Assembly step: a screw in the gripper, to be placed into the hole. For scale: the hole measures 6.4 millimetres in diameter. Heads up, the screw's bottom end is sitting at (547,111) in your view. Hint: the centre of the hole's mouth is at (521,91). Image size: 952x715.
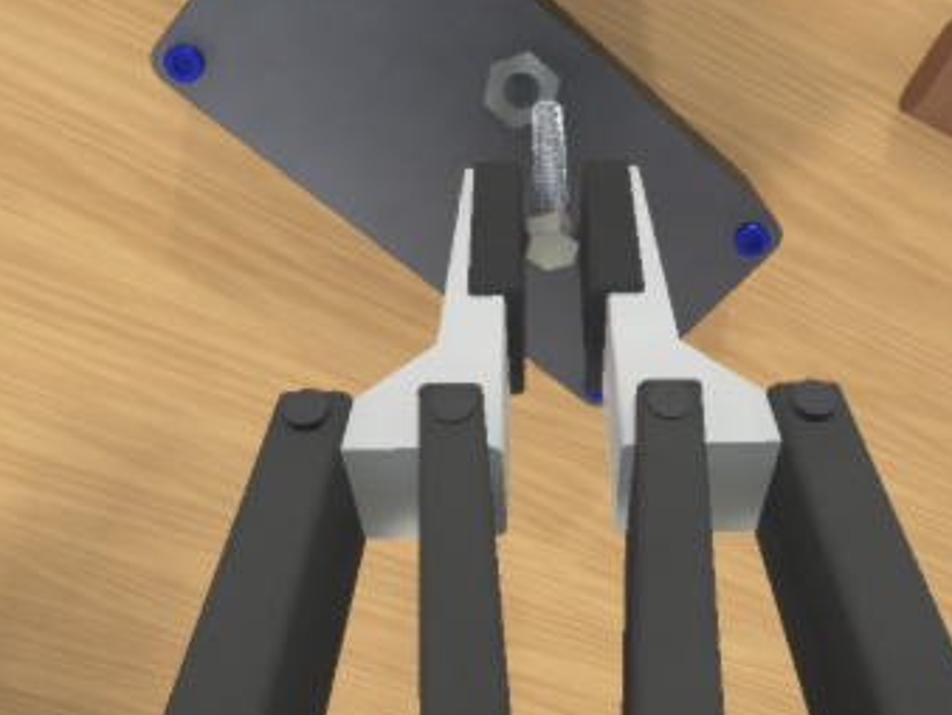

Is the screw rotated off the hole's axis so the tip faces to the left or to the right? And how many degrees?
right, 0.8 deg

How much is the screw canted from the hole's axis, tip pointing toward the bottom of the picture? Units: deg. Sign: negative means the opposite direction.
-21.1

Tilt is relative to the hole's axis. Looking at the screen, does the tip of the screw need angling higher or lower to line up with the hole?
Lower

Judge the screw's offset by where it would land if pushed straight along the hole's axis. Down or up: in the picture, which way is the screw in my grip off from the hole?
down
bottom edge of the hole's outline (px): (521,109)
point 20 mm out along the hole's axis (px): (523,124)
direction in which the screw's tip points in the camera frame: [-0.02, -0.69, 0.72]
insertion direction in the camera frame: [-0.03, -0.39, 0.92]

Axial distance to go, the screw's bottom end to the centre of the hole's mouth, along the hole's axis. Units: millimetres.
Unclear from nearly end-on: roughly 0 to 14 mm. A look from the side would settle it.
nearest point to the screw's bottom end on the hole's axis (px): (522,100)
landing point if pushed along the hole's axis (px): (546,101)
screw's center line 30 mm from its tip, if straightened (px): (556,170)
